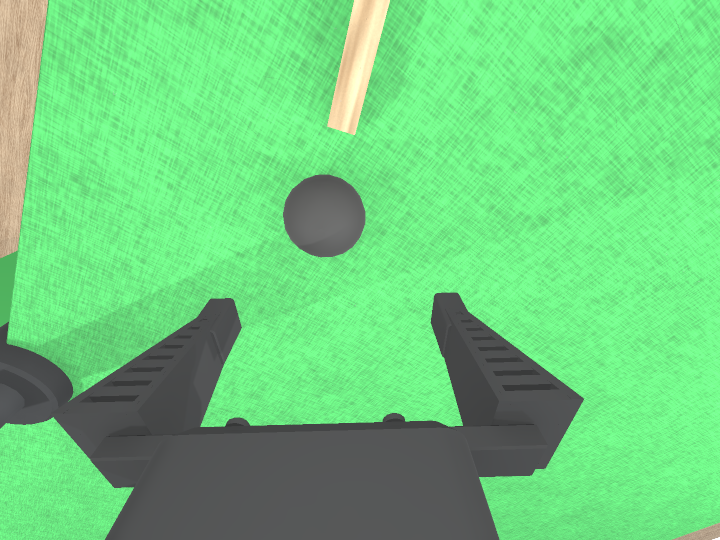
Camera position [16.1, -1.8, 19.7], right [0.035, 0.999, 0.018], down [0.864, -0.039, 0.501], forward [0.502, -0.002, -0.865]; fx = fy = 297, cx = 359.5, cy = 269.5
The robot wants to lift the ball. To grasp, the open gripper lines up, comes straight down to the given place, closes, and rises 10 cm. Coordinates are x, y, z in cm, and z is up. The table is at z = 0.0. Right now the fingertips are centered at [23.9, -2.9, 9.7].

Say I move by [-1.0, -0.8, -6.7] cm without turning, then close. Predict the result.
It's held firmly, and lifts cleanly.
